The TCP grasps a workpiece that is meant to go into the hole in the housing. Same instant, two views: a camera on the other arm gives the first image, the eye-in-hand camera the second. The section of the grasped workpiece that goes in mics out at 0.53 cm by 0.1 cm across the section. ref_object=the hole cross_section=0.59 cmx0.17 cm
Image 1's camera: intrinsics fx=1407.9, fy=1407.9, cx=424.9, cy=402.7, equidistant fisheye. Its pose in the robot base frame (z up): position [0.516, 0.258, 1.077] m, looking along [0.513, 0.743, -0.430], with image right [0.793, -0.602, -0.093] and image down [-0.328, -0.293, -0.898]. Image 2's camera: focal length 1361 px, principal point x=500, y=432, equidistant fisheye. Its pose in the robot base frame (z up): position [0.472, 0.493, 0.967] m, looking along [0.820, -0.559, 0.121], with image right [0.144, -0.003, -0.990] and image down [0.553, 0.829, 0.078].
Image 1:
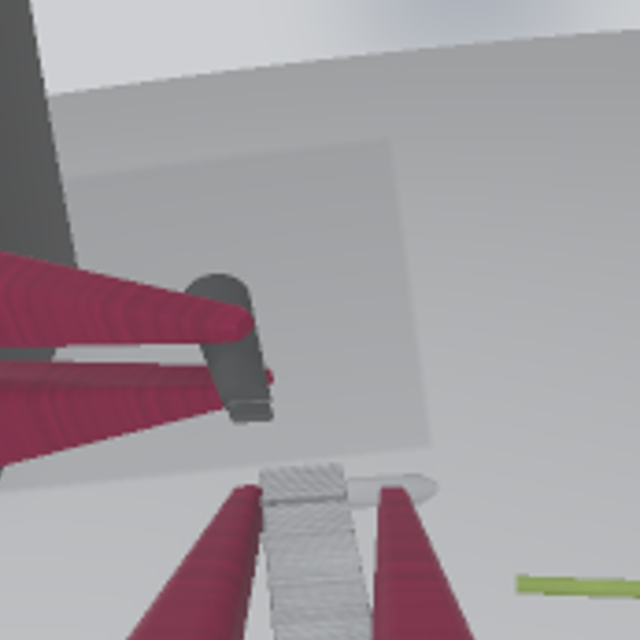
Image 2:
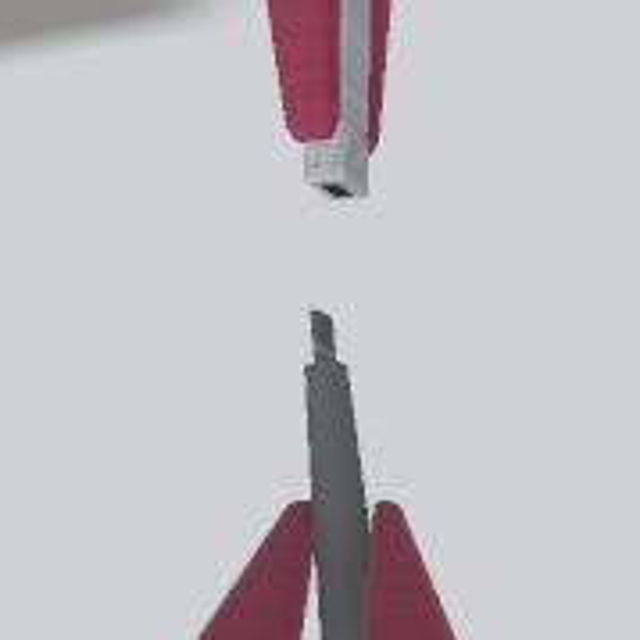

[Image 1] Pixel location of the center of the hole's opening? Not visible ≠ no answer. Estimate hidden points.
x=300, y=482
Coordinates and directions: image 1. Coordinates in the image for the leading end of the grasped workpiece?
x=252, y=418
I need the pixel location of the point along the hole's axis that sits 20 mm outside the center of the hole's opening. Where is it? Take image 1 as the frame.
x=289, y=400
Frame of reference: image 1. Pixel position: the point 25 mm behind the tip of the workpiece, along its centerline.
x=233, y=354
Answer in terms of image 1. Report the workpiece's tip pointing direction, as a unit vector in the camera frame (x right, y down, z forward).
[0.22, 0.34, -0.91]
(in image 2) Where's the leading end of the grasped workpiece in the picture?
x=321, y=314
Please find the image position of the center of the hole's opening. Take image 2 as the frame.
x=336, y=190
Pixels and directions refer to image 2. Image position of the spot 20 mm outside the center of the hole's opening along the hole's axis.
x=335, y=357
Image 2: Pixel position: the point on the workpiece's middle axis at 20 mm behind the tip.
x=337, y=488
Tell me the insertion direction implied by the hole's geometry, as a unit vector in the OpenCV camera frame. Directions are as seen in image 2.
[-0.01, -1.00, 0.09]
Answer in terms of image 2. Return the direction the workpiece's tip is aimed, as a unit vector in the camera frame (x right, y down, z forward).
[-0.12, -0.98, 0.18]
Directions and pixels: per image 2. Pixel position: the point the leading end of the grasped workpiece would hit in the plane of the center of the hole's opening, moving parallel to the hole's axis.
x=322, y=180
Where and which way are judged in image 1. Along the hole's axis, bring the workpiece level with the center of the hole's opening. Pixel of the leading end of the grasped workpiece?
x=258, y=485
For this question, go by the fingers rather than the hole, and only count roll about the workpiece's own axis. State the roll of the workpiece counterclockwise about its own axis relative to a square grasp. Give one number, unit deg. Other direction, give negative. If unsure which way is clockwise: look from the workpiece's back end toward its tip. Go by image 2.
17
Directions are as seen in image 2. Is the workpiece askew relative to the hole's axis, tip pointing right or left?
left
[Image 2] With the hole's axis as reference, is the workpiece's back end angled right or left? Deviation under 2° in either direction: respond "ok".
right
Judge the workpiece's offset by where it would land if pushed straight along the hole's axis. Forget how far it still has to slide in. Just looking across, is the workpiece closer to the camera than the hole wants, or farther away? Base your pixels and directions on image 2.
closer
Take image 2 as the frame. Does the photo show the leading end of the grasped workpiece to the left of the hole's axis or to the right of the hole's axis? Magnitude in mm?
left, 1.6 mm
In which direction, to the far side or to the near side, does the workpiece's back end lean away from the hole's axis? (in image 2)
near side
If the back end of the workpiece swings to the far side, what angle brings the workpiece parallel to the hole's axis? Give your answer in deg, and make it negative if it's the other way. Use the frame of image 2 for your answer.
6
